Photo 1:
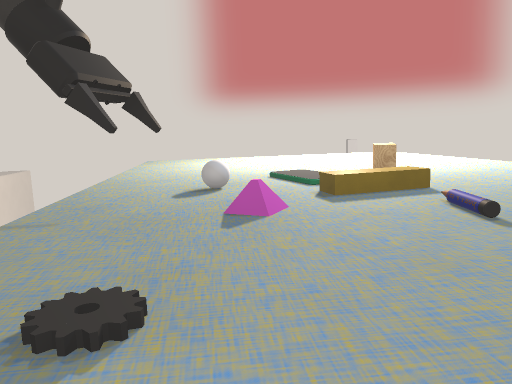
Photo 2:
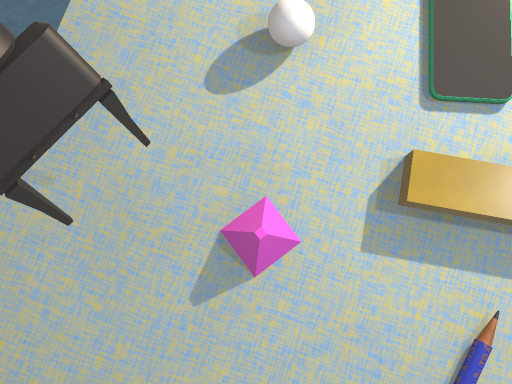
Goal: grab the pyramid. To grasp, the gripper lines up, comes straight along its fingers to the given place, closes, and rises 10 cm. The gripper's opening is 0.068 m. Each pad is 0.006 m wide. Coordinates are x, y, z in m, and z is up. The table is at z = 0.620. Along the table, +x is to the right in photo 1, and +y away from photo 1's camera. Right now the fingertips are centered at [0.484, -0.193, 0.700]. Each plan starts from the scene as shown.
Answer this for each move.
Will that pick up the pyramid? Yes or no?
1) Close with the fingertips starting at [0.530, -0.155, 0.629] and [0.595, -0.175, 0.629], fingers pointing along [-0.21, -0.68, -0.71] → No
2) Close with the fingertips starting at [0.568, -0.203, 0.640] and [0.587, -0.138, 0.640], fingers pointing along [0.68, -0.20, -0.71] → No
